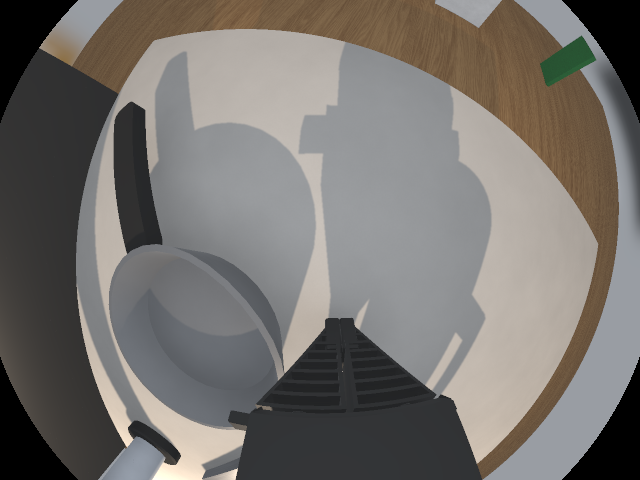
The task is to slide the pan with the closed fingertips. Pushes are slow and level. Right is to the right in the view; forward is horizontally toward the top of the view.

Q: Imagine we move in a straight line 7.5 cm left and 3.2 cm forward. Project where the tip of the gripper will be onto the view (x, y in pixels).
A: (213, 273)

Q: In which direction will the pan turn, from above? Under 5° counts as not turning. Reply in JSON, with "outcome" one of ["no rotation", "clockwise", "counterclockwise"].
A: {"outcome": "counterclockwise"}
